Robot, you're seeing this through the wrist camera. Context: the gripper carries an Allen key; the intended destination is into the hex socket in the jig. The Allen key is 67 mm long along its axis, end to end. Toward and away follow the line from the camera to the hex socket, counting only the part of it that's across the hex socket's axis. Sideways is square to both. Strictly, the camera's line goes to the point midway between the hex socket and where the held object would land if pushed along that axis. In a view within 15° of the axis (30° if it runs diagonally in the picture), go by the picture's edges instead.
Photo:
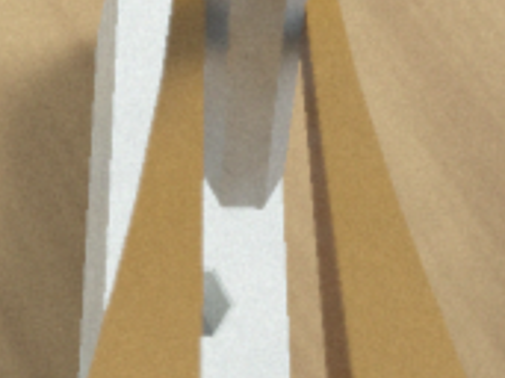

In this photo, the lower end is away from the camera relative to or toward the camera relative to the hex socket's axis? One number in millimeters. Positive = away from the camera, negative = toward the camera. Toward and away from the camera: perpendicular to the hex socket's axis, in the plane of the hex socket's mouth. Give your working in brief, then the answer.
Lower end at (241, 174), hex socket at (193, 300)
Gap along the axis ≈ 29.5 mm
Pushed straight in, it lands at (194, 294)
Its miss has a component of 6.3 px away from the camera
Scale that way ≈ 8.31 px/mm
Offset = 6.3 / 8.31 = 0.8 mm
Answer: 0.8

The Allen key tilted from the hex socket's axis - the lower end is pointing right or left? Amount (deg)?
right, 6 degrees

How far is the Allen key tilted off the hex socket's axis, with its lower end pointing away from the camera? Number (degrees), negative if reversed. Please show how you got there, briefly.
Lower end at (241, 174)
30 mm back along its center line: (251, 45)
If it were straight, that would be at (306, 11)
The difference has a component of 48.5 px toward the camera
At about 9.77 px/mm, that's 48.5 / 9.77 = 5.0 mm
Its tail end leans asin(5.0 / 30) = 10° that way, so its lower end points away from the camera
Answer: 10

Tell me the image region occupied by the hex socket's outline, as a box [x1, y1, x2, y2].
[157, 267, 229, 335]

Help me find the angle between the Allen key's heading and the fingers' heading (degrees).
59 degrees
